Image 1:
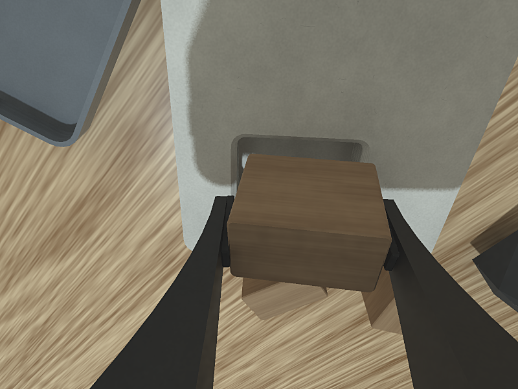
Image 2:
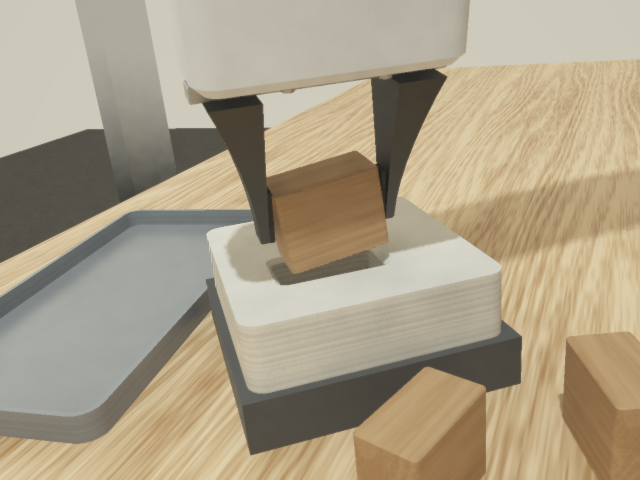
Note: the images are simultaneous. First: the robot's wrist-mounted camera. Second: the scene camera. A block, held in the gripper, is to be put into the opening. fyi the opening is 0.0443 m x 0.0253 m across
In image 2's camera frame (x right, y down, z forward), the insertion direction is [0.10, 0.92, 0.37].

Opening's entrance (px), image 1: (297, 174)
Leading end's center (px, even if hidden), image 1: (307, 185)
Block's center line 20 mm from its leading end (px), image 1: (305, 224)
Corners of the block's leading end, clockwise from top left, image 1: (249, 153), (374, 163), (361, 214), (250, 204)
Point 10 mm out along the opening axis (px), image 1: (299, 189)
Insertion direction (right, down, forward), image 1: [0.02, -0.55, 0.83]
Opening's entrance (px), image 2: (326, 261)
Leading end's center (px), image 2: (333, 247)
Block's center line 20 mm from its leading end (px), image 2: (324, 204)
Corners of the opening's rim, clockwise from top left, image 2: (268, 261), (366, 241), (387, 262), (281, 284)
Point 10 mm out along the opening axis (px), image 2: (324, 239)
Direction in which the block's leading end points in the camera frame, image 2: [0.19, 0.86, 0.47]
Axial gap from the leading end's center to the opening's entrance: 0.62 cm
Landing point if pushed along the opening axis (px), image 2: (334, 261)
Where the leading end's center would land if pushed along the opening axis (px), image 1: (306, 176)

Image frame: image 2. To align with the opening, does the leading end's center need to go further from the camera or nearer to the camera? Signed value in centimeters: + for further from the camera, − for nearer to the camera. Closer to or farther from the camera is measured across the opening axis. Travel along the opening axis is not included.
-0.01

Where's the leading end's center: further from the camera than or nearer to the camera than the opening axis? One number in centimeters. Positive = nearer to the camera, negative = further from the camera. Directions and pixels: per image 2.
-0.01

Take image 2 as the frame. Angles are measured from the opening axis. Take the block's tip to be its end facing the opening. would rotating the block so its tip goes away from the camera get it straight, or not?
no

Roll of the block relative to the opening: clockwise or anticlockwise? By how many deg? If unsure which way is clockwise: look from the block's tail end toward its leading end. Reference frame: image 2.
Anticlockwise, 2°

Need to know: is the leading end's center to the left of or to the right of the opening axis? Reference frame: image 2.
Right

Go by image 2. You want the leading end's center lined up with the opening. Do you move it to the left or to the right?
Left

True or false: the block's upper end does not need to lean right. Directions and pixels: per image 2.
false

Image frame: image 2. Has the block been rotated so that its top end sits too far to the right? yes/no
no

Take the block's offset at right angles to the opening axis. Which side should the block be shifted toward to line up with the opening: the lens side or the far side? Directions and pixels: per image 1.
the lens side
